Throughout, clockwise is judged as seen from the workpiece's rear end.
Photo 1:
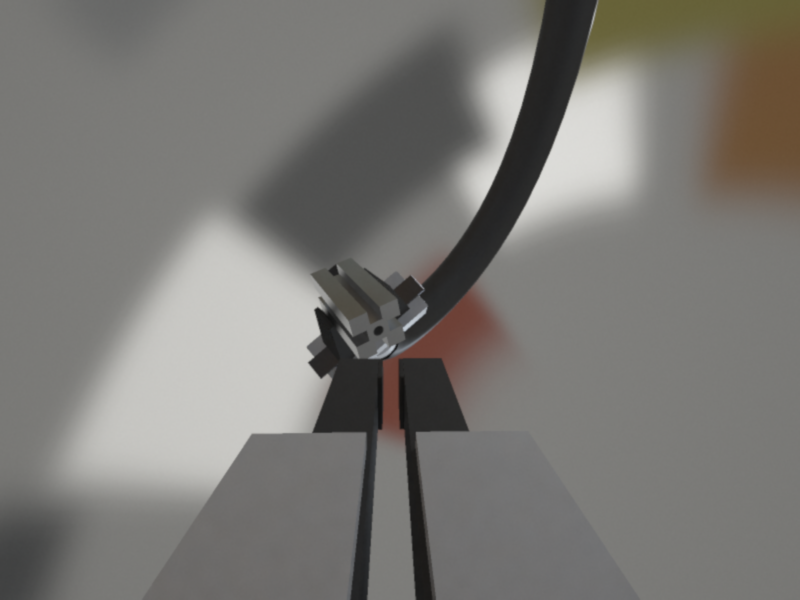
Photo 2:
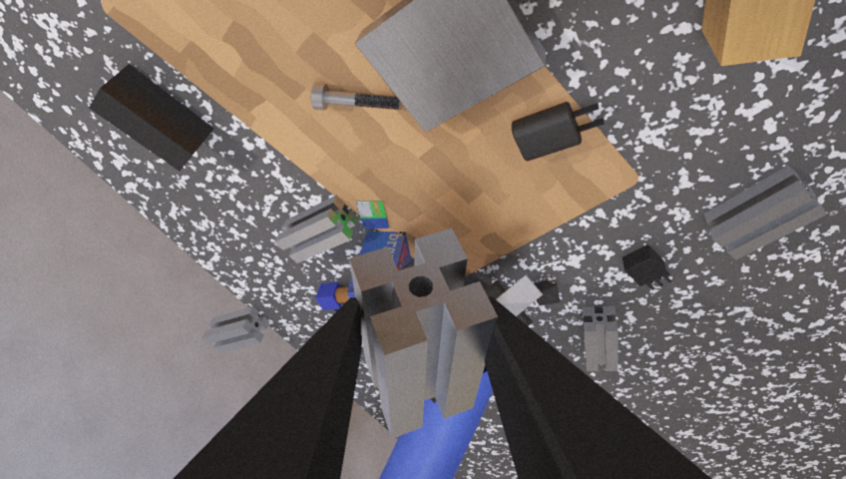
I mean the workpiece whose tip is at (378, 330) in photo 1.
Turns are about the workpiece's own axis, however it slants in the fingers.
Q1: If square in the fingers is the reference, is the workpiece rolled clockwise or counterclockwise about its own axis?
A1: counterclockwise

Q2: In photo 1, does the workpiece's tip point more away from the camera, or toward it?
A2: toward
